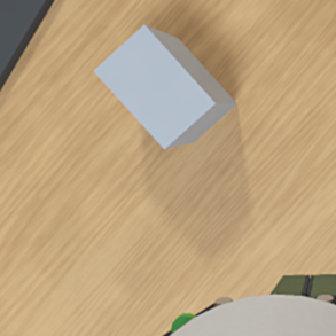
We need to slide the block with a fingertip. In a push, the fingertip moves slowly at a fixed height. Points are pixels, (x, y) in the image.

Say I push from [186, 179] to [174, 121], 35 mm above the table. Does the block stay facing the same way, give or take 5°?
Yes
